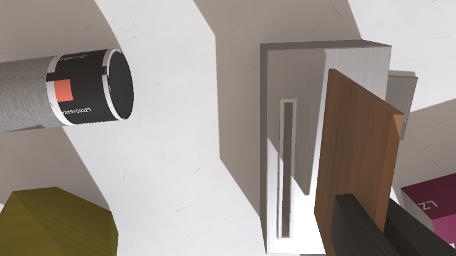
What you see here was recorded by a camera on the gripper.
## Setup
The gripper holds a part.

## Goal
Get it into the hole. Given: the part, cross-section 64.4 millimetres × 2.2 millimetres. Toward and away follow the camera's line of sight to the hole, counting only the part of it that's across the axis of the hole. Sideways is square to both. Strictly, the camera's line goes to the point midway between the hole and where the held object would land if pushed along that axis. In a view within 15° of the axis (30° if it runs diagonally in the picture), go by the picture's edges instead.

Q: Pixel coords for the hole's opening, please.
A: x=287, y=174

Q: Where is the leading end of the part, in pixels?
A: x=323, y=145

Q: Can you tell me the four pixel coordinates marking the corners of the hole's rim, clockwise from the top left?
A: x=284, y=103, x=293, y=102, x=288, y=237, x=281, y=237

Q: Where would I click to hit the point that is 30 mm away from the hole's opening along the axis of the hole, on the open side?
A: x=302, y=215

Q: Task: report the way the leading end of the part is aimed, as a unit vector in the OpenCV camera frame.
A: [0.14, -0.27, 0.95]

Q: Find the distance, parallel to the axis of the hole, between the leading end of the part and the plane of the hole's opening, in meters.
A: 0.003 m

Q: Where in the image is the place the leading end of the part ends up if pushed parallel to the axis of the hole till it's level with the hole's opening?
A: x=321, y=142

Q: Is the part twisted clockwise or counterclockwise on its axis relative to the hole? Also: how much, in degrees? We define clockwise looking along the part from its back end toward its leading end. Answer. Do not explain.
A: Clockwise, 3°

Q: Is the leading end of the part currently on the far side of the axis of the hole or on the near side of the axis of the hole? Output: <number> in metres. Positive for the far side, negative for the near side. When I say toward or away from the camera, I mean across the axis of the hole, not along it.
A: -0.007

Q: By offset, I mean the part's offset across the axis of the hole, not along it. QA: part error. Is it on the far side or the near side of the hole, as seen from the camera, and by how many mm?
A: Near side, 7 mm

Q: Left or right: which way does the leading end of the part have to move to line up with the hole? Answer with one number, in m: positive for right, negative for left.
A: -0.019

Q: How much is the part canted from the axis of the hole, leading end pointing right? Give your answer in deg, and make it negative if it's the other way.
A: 4

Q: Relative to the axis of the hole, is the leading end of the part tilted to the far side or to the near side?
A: Far side
